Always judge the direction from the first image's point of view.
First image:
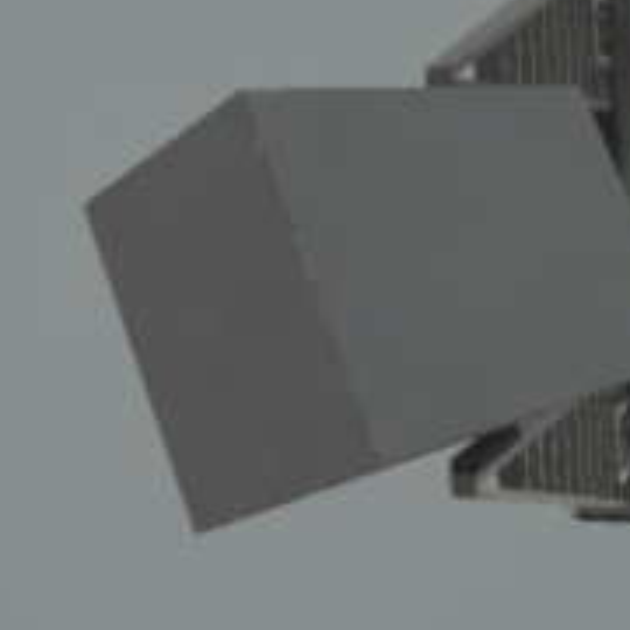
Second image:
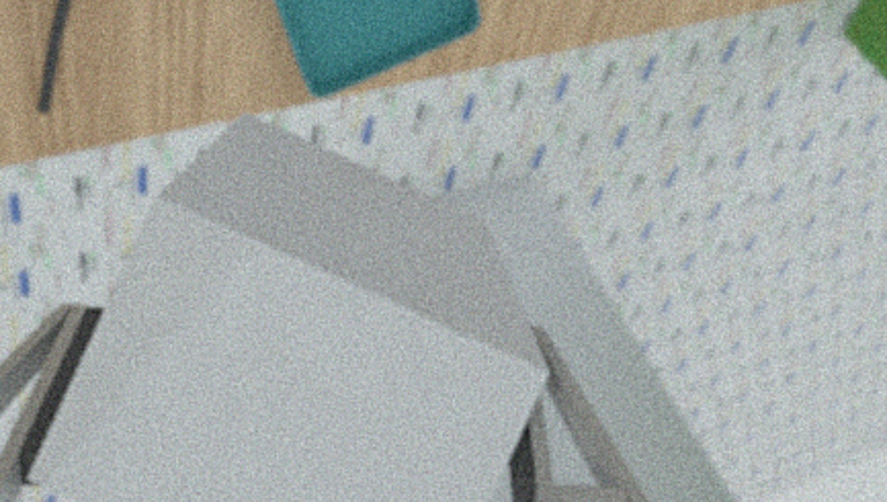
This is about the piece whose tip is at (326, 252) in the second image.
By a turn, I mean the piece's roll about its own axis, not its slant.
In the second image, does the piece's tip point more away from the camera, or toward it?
away
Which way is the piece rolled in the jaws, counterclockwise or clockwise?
counterclockwise
